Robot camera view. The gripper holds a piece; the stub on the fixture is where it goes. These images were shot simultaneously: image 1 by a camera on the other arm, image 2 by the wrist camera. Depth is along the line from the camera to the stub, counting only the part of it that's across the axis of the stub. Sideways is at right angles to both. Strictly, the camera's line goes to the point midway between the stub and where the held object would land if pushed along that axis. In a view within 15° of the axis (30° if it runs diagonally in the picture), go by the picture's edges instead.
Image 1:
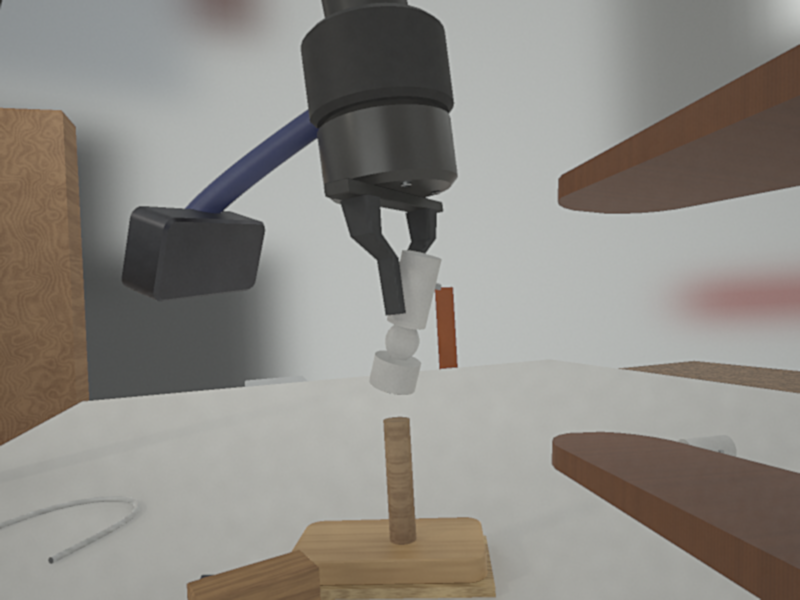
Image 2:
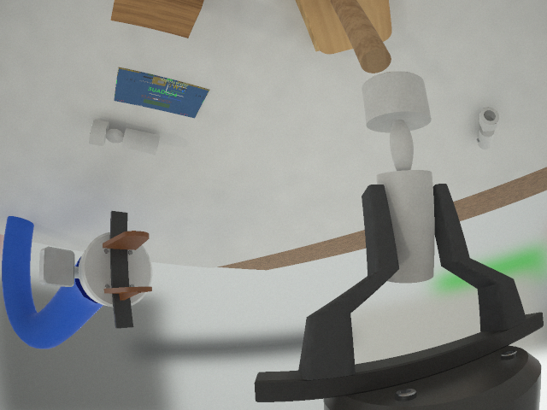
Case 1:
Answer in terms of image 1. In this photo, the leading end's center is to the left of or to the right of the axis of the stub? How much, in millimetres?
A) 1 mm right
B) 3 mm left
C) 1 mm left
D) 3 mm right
C
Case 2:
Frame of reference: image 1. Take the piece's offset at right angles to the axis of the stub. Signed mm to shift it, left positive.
-1 mm
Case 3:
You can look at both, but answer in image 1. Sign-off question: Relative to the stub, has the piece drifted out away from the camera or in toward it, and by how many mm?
Out away from the camera, 2 mm
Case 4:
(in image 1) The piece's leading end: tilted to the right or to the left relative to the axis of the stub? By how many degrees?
15 degrees left
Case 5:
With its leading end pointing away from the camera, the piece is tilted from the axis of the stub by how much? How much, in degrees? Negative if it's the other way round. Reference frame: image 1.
12
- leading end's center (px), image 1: [391, 385]
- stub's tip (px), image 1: [396, 419]
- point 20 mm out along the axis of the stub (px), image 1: [394, 379]
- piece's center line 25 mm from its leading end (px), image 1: [402, 338]
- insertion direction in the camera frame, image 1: [0.06, 1.00, -0.01]
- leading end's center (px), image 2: [393, 86]
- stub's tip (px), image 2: [376, 61]
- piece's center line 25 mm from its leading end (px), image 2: [402, 152]
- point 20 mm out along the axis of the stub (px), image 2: [392, 96]
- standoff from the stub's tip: 16 mm
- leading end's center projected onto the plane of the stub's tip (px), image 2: [379, 58]
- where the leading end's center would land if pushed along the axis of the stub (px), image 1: [393, 418]
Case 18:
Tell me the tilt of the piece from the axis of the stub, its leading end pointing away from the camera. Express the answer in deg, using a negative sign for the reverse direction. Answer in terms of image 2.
-14
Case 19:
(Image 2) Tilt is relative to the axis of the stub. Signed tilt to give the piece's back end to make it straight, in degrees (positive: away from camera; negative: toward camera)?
-14°
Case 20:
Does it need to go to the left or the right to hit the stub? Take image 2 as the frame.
left
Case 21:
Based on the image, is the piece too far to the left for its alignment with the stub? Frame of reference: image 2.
No
